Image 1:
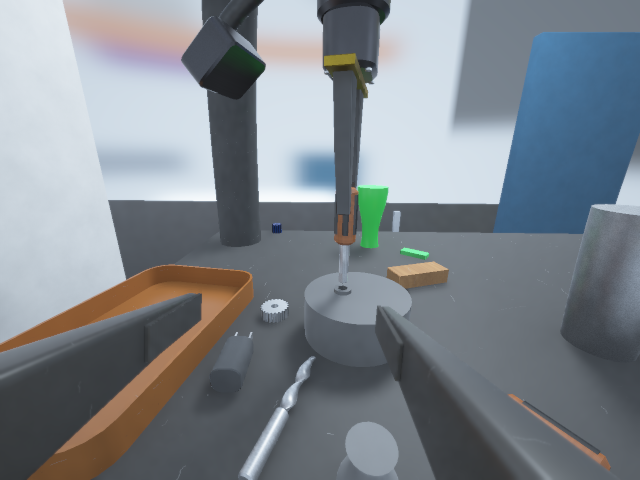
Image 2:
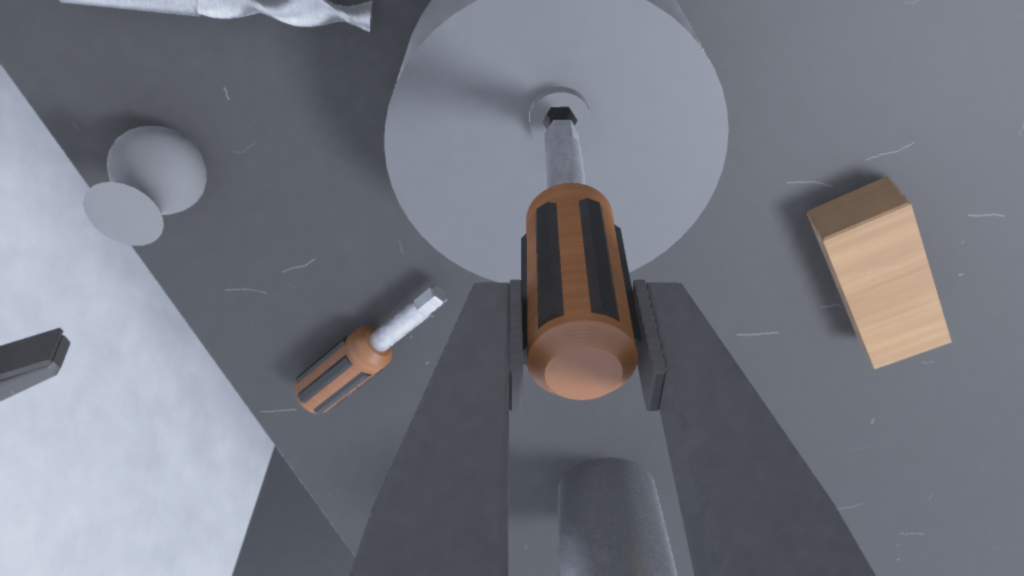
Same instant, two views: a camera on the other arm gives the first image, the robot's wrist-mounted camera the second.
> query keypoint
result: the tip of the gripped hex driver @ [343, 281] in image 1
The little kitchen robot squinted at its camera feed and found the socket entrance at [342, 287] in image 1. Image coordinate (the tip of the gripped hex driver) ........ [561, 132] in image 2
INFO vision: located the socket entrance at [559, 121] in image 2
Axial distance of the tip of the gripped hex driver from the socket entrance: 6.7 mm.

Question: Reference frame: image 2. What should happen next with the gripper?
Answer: Twist the gripped hex driver 3° counterclockwise, as seen from its tail end. Then guide it straight in.
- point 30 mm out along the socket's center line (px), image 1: [343, 258]
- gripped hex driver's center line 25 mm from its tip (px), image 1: [344, 256]
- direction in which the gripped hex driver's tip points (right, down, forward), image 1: [-0.01, 0.95, 0.31]
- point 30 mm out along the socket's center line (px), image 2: [565, 177]
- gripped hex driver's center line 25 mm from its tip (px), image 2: [565, 181]
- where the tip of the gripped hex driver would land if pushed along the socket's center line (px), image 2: [560, 121]
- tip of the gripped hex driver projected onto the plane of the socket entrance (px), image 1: [342, 287]
